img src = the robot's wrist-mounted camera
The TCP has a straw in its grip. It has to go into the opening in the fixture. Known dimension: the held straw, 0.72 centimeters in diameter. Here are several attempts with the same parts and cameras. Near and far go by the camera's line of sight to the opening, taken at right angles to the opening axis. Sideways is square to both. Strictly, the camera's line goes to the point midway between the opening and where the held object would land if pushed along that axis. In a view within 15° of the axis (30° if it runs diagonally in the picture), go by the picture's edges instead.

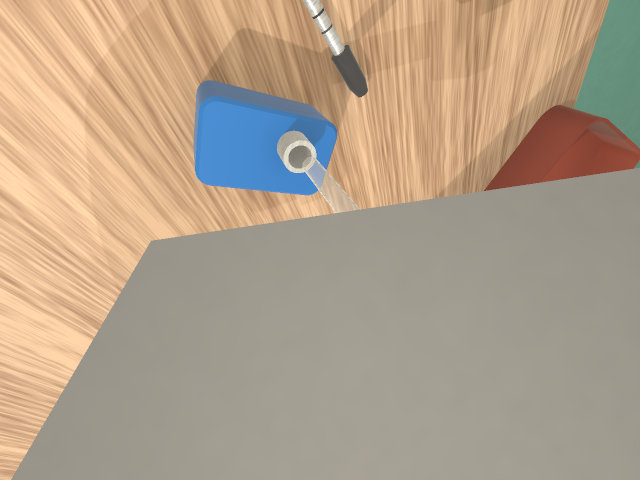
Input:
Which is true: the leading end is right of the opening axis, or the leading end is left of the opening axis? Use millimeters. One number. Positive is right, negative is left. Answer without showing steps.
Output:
0.7
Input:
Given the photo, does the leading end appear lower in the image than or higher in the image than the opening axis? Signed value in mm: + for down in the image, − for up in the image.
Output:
-2.2
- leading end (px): (310, 164)
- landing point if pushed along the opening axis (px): (301, 152)
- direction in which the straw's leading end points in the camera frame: [-0.36, -0.60, 0.71]

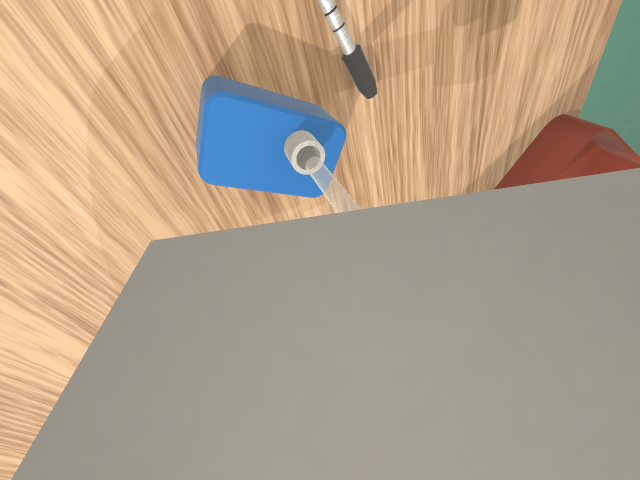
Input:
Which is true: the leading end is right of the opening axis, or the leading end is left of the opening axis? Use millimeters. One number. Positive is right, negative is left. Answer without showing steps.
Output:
0.0
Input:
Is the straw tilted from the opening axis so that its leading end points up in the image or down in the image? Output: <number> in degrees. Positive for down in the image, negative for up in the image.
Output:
0
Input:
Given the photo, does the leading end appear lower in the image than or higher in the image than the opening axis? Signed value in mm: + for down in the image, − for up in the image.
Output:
0.0
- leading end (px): (313, 164)
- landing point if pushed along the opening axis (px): (308, 158)
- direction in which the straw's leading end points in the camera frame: [-0.34, -0.61, 0.72]

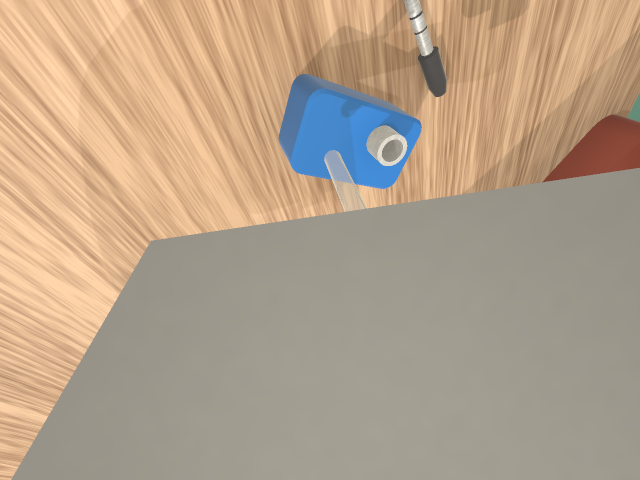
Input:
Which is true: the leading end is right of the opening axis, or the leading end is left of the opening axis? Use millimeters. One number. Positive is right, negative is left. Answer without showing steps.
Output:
-20.9
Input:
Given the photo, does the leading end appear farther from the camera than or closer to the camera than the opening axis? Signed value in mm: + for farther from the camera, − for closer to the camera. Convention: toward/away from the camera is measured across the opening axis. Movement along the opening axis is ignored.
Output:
-27.3
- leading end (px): (332, 157)
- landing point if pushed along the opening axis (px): (326, 150)
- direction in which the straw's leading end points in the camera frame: [-0.17, -0.66, 0.73]

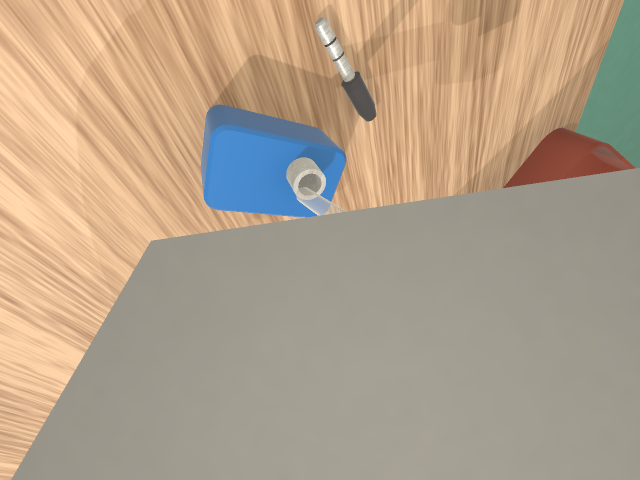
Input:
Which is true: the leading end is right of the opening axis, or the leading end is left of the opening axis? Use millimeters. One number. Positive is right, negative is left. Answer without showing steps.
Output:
-4.8
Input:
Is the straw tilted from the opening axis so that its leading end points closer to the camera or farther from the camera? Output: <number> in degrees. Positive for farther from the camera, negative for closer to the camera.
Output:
9
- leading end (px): (303, 194)
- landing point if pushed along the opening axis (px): (300, 189)
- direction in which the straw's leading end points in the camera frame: [-0.43, -0.38, 0.82]

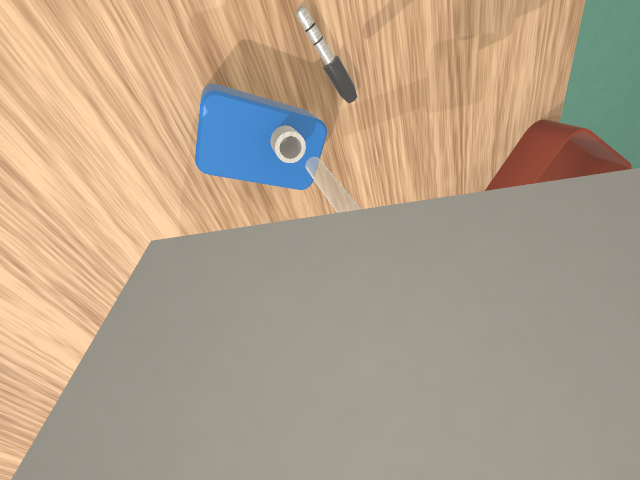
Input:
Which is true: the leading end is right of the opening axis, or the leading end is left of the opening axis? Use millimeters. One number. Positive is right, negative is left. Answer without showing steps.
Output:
3.4
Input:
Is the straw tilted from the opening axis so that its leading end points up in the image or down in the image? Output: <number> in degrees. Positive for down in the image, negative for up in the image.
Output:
-6
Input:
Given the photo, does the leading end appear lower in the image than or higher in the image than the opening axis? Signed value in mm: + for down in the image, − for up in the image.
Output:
-0.6
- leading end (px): (313, 164)
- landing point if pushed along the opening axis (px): (297, 145)
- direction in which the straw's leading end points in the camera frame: [-0.34, -0.61, 0.72]

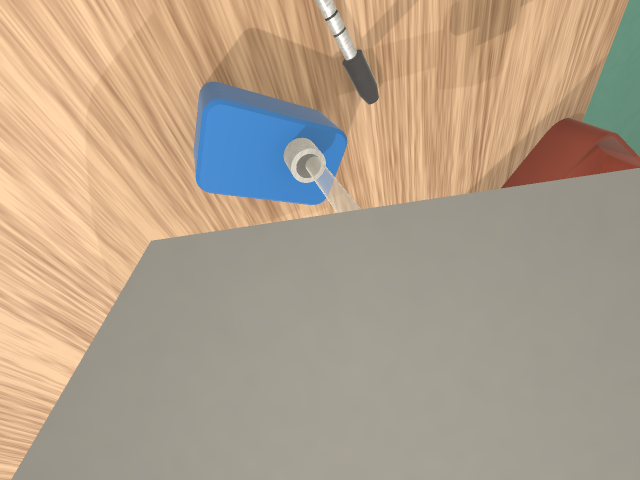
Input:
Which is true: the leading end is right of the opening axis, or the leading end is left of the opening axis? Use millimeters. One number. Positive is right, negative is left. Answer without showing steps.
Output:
2.1
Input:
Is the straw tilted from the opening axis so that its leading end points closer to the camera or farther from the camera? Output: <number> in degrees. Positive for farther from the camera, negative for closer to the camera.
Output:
0
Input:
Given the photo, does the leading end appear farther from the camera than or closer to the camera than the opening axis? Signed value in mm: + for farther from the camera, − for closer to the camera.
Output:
-0.4
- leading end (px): (313, 164)
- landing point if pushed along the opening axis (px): (312, 162)
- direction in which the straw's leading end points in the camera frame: [-0.34, -0.61, 0.72]

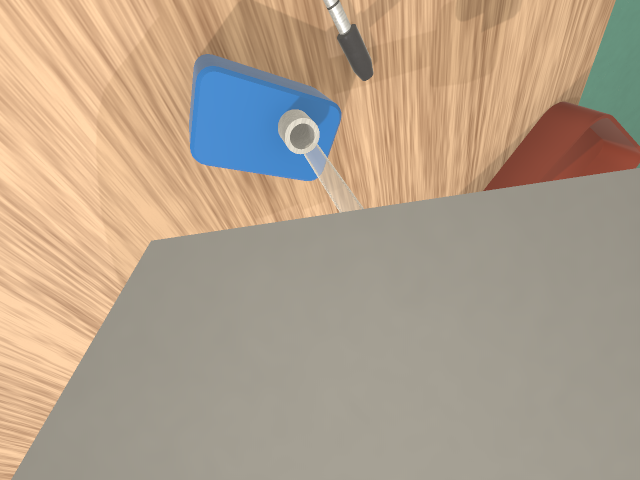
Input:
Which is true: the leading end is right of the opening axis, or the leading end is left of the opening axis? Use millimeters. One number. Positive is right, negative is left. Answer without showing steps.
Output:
0.4
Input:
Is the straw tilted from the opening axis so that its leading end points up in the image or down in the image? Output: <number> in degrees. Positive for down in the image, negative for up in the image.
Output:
-6
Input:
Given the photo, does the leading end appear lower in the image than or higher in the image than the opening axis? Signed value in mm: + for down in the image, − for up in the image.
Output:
1.9
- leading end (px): (311, 151)
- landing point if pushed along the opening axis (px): (303, 140)
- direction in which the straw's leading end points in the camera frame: [-0.34, -0.68, 0.64]

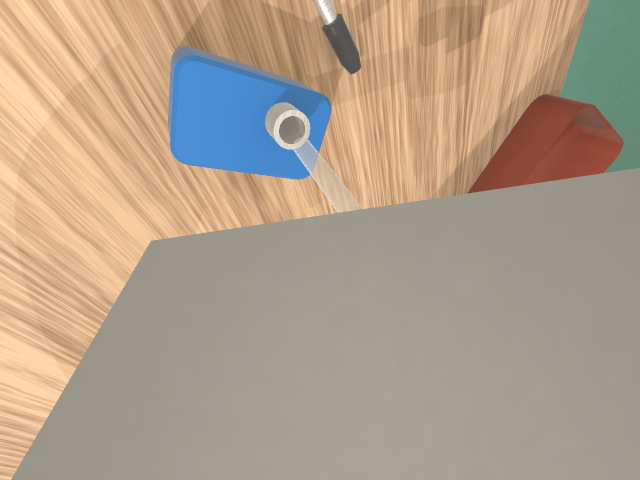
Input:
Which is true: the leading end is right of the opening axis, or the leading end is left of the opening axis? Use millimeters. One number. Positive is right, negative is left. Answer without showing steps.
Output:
0.8
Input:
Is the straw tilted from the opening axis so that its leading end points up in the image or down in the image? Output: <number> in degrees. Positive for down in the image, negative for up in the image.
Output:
-11
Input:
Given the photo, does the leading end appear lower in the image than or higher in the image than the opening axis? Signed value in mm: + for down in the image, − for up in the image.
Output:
3.7
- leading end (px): (301, 145)
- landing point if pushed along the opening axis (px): (294, 139)
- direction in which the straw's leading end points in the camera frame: [-0.43, -0.70, 0.57]
